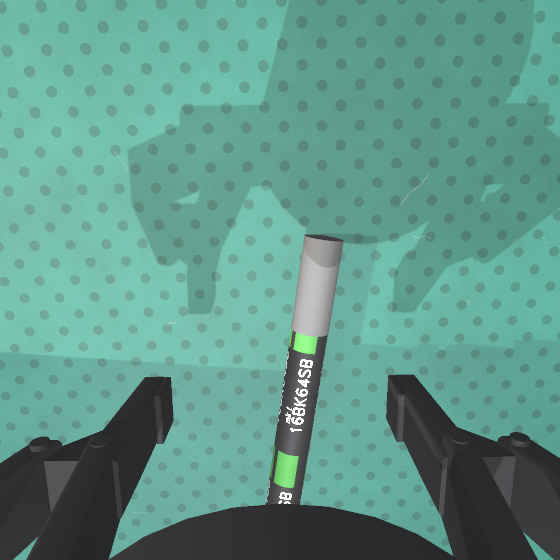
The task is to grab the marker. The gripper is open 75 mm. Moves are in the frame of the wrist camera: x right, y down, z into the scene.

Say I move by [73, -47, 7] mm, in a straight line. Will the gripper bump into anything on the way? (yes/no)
no
